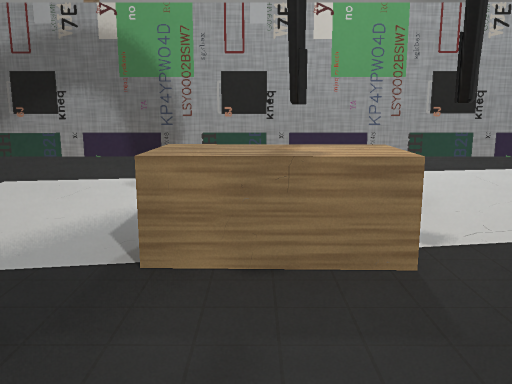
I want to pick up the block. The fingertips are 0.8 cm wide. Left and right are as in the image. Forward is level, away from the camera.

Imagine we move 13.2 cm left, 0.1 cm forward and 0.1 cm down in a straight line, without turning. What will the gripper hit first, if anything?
Nothing
